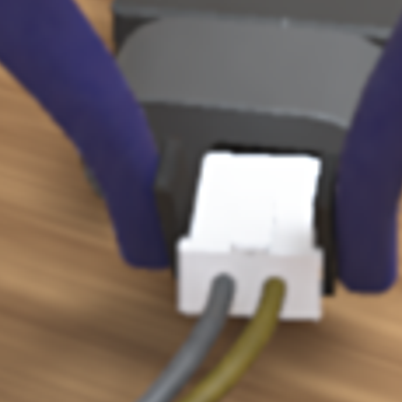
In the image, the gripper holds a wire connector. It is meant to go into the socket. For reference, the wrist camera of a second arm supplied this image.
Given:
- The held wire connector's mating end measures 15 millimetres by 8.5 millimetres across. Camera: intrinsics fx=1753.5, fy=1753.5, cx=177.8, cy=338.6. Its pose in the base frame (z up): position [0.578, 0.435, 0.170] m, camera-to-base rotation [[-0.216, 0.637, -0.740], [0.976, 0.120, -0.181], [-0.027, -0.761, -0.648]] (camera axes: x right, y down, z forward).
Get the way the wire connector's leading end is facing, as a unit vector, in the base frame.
[-0.99, -0.10, -0.06]
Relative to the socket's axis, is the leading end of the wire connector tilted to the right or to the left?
left
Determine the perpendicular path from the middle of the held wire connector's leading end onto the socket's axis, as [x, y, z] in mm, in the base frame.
[0.0, 0.0, -2.2]
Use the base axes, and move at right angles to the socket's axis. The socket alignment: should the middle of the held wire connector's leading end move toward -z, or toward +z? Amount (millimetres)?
2.2 mm -z
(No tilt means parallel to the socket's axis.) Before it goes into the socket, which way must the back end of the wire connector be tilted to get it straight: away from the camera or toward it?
The back end must be tilted 4.8° away from the camera.
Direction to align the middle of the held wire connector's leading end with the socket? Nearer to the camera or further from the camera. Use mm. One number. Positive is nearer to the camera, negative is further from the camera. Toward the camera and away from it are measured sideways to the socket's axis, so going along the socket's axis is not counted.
-2.2
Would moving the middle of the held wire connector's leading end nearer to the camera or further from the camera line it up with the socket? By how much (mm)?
2.2 mm further
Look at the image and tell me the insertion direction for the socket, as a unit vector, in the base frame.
[-1.00, 0.00, 0.00]
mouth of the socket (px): [270, 176]
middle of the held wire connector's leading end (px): [263, 185]
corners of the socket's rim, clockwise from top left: [211, 140], [331, 153], [329, 211], [212, 198]
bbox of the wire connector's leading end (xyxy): [205, 154, 323, 216]
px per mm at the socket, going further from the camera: 6.2
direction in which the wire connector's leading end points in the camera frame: [0.11, -0.60, 0.79]
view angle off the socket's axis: 36.3°
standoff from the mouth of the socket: 5.3 mm
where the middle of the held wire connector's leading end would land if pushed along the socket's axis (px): [271, 162]
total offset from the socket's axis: 2.2 mm
